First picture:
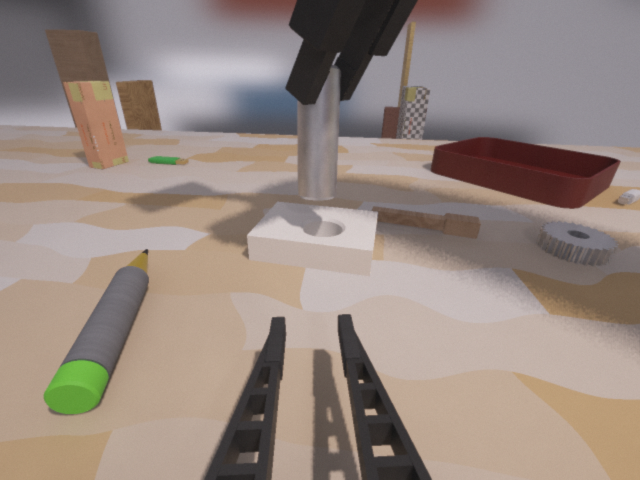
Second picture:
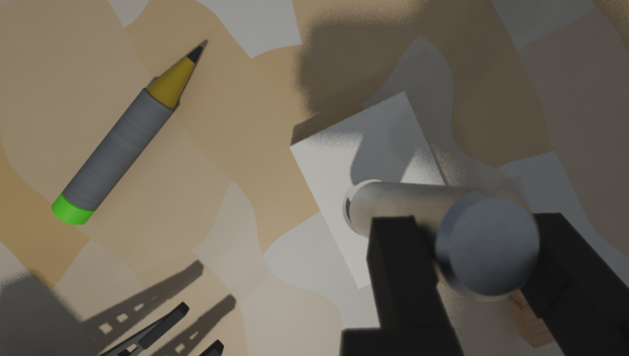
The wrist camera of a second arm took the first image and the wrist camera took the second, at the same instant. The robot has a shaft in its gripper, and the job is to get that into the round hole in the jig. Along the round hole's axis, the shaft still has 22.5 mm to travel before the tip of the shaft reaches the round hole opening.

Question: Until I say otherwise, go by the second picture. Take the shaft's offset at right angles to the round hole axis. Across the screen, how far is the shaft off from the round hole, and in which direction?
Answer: 3 mm to the left

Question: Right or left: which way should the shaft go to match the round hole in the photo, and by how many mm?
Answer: Right, 3 mm

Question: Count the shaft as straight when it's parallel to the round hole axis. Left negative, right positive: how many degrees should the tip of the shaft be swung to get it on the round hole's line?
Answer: 7°

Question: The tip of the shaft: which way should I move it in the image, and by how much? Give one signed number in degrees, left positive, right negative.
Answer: -7°

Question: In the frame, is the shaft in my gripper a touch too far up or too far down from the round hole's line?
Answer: up

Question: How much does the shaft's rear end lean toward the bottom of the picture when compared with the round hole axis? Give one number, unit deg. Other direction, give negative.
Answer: -6

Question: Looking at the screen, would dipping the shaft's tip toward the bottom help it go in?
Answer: No

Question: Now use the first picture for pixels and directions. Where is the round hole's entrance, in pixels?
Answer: (322, 226)

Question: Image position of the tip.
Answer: (317, 196)

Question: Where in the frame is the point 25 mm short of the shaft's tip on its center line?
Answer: (317, 158)

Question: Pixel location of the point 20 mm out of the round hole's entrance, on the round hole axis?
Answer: (323, 200)

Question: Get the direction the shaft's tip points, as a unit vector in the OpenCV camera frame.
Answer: [-0.02, 0.95, 0.33]

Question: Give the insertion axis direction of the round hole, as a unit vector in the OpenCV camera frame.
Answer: [-0.02, 0.88, 0.47]

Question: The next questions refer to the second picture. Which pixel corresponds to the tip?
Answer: (376, 210)

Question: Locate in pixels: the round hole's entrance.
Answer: (373, 207)

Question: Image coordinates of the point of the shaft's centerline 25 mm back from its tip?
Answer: (398, 217)

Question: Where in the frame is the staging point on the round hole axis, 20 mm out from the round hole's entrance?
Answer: (382, 215)

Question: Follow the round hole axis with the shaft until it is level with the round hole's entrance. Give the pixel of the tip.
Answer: (367, 201)

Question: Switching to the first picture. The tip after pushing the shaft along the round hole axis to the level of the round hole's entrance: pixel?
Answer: (316, 227)
